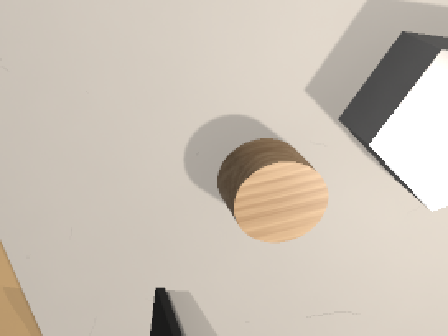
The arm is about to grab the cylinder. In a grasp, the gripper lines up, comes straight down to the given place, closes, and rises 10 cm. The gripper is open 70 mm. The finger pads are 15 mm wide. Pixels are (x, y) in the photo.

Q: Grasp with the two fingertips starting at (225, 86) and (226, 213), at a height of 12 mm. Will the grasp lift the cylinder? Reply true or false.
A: false
